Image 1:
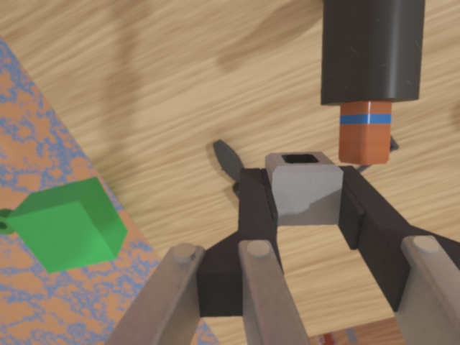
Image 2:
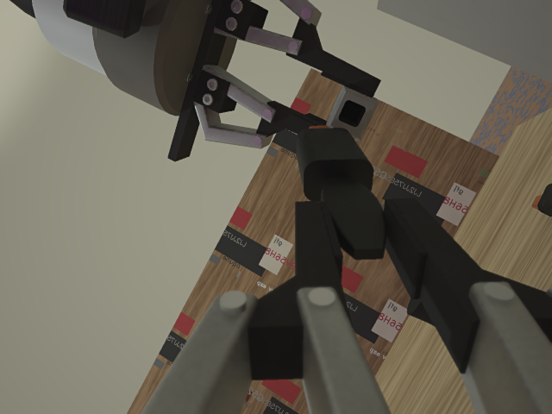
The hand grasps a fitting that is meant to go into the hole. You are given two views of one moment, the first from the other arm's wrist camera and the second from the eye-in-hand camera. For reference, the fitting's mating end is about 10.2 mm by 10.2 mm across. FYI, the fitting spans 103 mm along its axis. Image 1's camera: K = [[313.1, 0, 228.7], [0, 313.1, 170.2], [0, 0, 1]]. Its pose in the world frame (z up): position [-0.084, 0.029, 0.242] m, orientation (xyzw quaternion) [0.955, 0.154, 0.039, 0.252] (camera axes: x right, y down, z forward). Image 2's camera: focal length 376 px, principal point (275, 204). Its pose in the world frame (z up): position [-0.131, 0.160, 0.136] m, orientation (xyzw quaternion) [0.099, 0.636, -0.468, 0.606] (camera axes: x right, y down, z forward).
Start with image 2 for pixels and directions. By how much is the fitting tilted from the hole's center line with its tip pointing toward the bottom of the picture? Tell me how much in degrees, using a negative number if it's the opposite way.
-5
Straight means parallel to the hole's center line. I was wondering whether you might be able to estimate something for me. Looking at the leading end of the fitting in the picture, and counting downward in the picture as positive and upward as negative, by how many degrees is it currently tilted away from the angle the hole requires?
-5°
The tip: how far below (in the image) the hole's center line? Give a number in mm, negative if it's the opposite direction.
10.5
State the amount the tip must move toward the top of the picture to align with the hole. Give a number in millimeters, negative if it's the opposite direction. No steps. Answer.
10.5
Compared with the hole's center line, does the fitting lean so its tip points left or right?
Left
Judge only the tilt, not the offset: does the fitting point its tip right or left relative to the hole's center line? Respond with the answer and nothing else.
Left
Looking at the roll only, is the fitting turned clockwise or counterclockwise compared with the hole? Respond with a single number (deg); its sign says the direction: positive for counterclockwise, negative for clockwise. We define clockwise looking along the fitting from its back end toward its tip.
23
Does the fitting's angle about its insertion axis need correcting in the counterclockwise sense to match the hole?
No.
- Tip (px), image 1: (362, 162)
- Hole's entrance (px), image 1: (299, 158)
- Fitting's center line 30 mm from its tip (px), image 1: (367, 51)
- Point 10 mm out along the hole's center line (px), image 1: (301, 126)
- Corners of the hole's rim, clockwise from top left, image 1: (280, 154), (312, 153), (321, 162), (285, 163)
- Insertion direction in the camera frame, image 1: [0.03, 0.95, 0.31]
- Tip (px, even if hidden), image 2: (318, 135)
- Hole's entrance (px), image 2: (351, 113)
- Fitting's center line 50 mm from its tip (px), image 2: (334, 173)
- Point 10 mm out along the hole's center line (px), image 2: (352, 116)
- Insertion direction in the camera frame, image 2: [0.16, -0.36, 0.92]
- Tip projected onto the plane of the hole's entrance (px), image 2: (319, 134)
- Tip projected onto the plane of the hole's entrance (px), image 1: (362, 166)
